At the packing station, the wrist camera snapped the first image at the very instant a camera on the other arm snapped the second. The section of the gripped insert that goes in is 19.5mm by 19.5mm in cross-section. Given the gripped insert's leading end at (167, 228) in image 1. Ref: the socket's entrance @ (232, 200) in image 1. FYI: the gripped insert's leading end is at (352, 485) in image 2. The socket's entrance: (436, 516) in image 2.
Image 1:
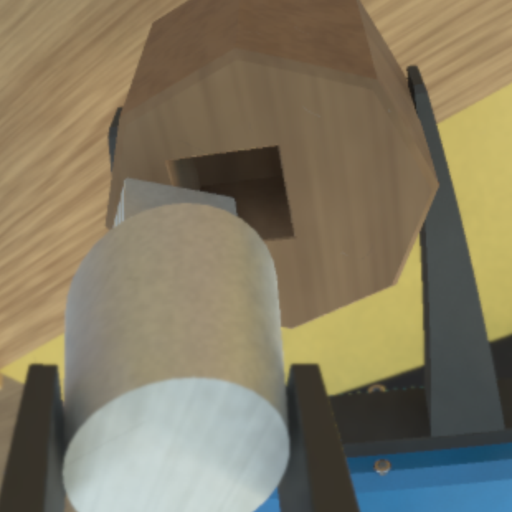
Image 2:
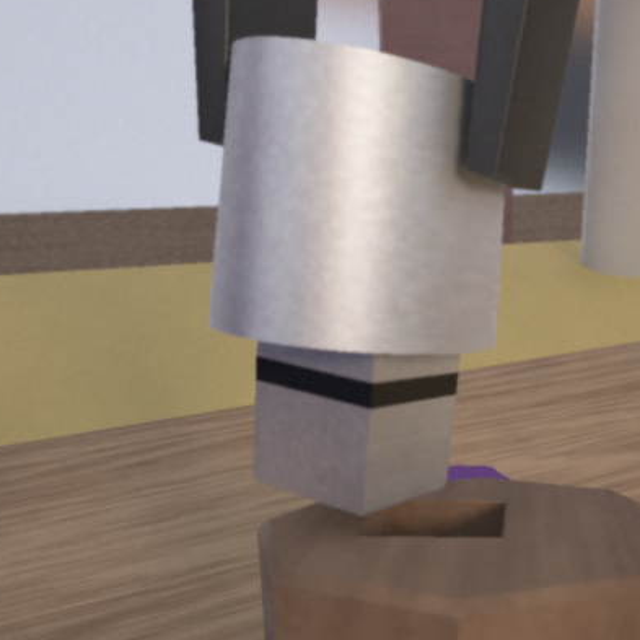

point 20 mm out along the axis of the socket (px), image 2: (434, 379)
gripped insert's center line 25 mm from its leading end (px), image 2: (365, 309)
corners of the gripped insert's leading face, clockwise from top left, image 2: (257, 481), (344, 460), (441, 488), (361, 516)
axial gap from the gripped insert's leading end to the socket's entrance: 5 mm
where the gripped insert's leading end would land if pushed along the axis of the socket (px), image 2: (353, 517)
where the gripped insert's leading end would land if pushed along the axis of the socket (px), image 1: (170, 212)
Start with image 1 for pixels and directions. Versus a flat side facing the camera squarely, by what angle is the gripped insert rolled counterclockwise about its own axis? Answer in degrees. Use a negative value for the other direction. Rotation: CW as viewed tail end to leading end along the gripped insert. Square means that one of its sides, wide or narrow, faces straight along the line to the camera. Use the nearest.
-15
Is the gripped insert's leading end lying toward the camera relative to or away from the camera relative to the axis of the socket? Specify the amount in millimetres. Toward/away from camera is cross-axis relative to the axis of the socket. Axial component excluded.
5 mm away
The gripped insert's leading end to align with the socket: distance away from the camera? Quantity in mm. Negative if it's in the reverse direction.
-5
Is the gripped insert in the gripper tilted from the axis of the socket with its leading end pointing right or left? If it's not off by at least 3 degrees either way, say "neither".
left
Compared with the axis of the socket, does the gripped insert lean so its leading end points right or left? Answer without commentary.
left
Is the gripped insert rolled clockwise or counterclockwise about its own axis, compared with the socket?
clockwise
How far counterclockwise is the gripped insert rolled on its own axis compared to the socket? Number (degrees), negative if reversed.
-27
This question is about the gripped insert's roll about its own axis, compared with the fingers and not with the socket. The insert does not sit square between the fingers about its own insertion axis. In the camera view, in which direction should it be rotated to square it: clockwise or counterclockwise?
Counterclockwise
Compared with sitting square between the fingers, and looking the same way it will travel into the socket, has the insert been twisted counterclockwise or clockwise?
clockwise
